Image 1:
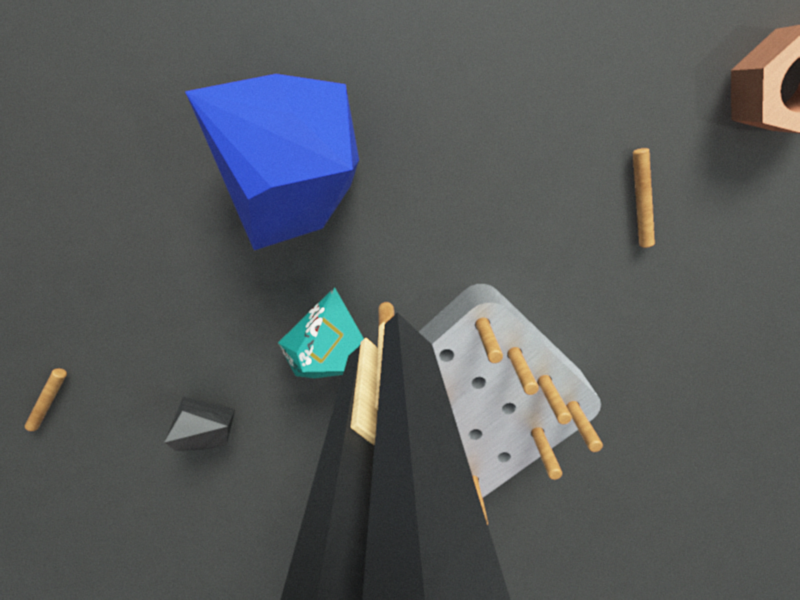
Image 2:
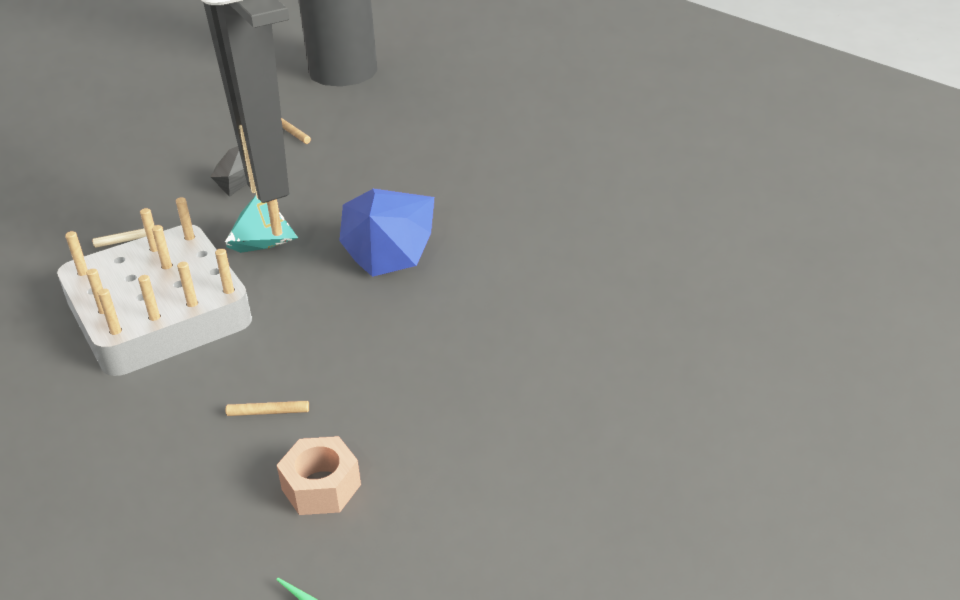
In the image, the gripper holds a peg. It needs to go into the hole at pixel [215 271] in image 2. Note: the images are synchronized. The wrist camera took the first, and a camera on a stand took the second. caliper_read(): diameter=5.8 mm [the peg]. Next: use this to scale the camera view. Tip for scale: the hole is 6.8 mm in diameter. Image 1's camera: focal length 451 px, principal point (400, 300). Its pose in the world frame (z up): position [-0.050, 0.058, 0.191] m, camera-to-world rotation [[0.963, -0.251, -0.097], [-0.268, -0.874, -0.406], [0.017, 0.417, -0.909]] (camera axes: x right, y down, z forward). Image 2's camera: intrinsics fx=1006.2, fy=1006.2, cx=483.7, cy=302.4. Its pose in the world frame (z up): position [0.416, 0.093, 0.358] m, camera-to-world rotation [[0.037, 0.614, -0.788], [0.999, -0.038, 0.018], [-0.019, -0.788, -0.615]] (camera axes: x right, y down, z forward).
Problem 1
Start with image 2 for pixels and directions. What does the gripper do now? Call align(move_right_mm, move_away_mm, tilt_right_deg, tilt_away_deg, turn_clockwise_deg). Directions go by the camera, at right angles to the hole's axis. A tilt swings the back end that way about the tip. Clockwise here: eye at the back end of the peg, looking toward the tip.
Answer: align(-38.6, -7.9, 0, 2, 0)
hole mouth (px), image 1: (446, 355)
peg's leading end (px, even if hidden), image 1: (386, 308)
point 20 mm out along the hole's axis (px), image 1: (452, 381)
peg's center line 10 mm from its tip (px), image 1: (386, 320)
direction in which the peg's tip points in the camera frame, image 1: [-0.05, -0.40, 0.92]
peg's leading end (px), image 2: (277, 233)
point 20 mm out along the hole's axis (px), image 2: (208, 242)
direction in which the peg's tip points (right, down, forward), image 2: [0.01, 0.77, 0.64]
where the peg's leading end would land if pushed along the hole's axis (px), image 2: (280, 251)
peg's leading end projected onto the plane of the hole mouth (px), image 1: (386, 295)
